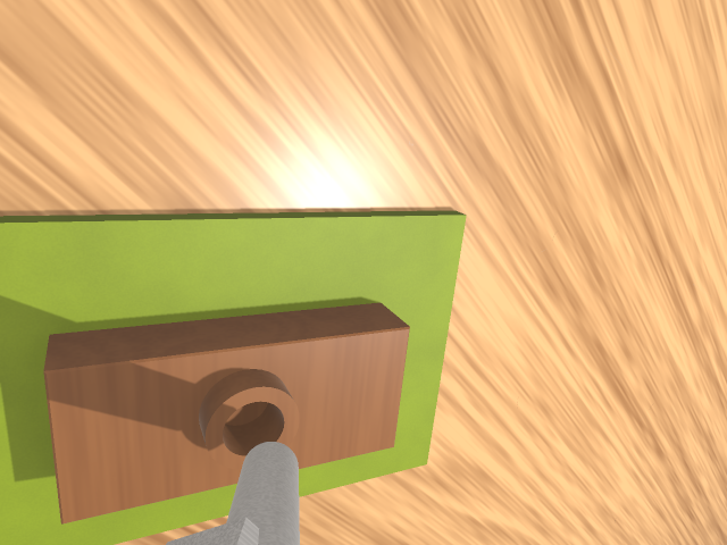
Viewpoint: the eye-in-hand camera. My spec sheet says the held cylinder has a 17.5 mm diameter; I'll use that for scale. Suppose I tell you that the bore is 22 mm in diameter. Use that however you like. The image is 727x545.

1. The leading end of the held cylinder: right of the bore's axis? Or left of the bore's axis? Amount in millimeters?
0 mm
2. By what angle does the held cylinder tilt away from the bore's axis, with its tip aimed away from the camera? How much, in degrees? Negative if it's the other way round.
26
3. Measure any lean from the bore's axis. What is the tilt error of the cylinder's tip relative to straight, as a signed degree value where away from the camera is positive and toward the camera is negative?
+26°
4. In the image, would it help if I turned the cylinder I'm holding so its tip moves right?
No
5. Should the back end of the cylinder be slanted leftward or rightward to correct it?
It should be slanted rightward.
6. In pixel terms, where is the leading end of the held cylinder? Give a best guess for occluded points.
(270, 467)
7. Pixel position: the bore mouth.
(254, 429)
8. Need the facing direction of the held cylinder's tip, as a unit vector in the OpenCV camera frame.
[-0.13, 0.01, 0.99]
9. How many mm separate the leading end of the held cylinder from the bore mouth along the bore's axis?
21 mm
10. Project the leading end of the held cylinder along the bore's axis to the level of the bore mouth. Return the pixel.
(253, 429)
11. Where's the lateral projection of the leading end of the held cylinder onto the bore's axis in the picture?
(271, 467)
